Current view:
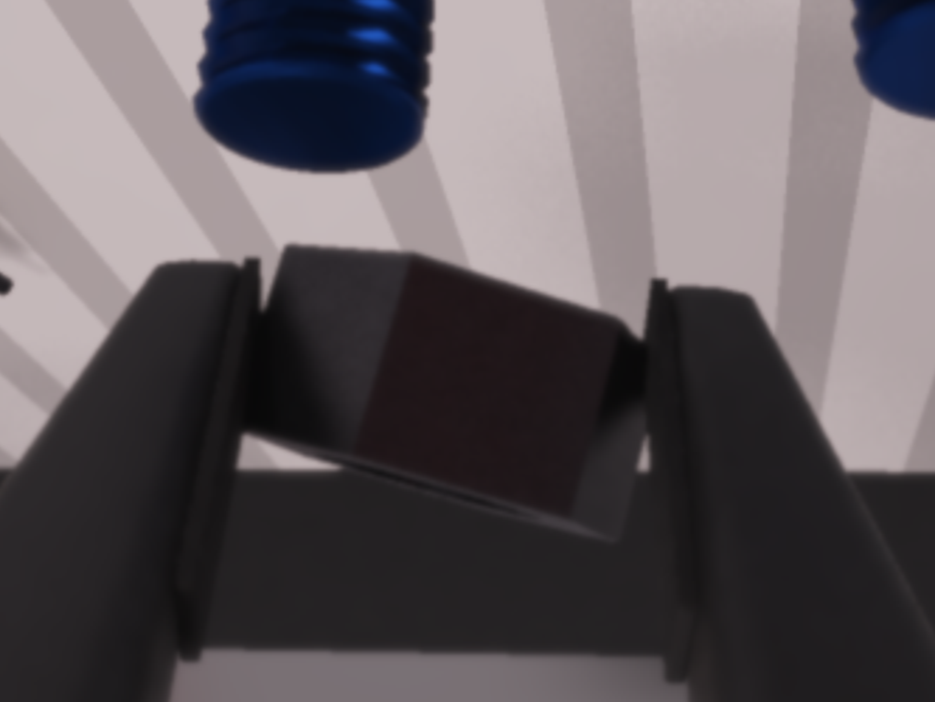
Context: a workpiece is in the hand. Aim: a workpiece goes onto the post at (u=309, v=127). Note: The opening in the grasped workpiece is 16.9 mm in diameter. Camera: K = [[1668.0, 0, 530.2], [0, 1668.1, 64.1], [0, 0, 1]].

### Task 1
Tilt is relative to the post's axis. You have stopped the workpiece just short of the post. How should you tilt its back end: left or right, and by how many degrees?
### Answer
Right, 12°
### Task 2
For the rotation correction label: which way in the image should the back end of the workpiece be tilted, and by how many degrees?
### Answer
Right, 12°
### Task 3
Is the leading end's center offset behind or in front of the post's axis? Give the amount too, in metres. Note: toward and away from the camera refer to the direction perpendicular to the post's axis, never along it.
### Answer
0.014 m behind
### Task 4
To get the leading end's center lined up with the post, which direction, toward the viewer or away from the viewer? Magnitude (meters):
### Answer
0.014 m toward
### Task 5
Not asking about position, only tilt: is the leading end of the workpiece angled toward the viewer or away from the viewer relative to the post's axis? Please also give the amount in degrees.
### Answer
13 degrees toward
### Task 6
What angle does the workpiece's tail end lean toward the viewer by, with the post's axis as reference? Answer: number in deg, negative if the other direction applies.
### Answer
-13
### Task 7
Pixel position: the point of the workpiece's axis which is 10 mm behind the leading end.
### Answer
(440, 436)
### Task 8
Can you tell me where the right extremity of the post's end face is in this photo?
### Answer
(417, 135)
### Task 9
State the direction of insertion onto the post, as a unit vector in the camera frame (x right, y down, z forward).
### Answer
[0.03, -0.87, 0.48]
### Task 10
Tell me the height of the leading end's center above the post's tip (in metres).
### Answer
0.006
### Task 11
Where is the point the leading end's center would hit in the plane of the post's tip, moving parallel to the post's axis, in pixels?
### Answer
(482, 225)
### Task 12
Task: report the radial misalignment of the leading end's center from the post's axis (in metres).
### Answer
0.019
